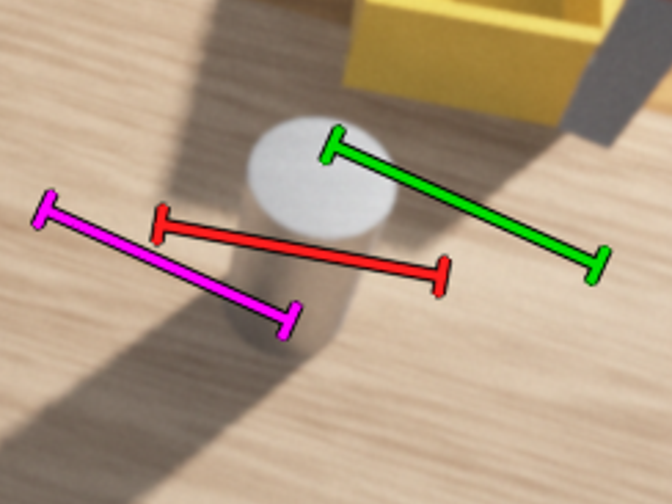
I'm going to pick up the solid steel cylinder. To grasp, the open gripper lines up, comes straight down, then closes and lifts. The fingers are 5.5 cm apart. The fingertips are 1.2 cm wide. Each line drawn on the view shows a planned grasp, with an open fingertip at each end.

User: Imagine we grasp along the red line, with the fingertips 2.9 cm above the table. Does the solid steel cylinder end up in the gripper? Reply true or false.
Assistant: true
